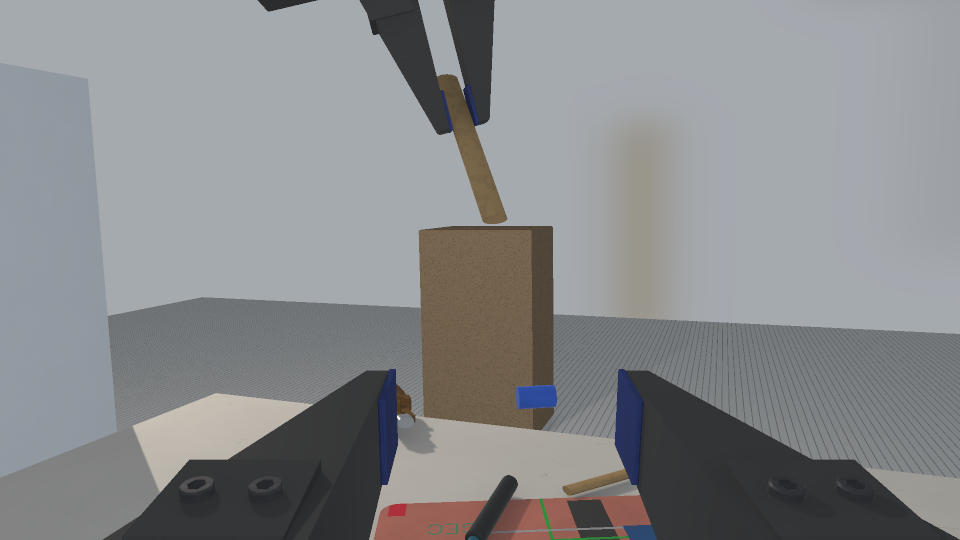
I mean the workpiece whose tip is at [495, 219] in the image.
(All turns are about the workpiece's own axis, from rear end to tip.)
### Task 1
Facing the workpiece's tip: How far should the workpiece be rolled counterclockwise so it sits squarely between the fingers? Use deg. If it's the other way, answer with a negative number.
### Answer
+21

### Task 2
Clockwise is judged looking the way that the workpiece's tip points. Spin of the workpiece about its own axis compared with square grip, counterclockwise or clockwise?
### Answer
counterclockwise
